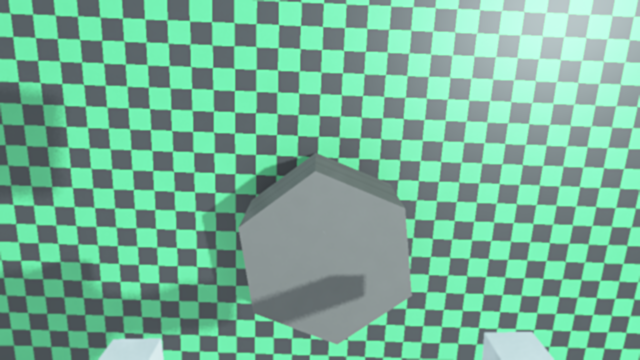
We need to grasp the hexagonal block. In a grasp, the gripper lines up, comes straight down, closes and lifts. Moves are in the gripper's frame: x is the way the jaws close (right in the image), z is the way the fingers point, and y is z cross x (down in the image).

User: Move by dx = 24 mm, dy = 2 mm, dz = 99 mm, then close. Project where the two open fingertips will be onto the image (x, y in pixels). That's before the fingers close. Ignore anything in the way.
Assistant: (283, 226) and (458, 223)

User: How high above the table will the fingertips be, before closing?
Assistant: -2 mm

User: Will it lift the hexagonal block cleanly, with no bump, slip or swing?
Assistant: No.
